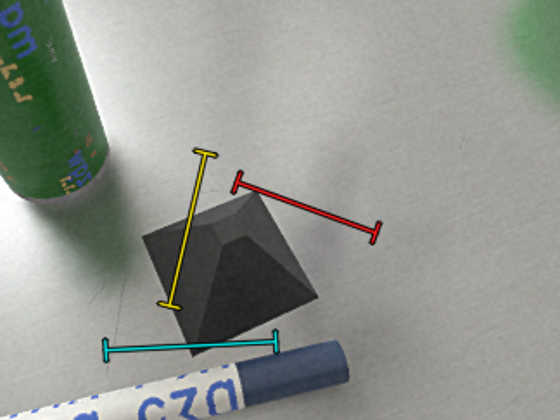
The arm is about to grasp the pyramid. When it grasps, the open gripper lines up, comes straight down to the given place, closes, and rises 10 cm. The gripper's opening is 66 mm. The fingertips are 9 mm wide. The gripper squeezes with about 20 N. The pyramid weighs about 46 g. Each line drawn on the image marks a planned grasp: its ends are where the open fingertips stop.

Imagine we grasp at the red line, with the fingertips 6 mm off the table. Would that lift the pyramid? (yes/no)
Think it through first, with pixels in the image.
Open fingertips: [237, 182] and [375, 232]
Way in: clear.
The fingers overlap it by 2 mm from their tips.
They only catch its edge, so the first finger pushes it aside.
Answer: no
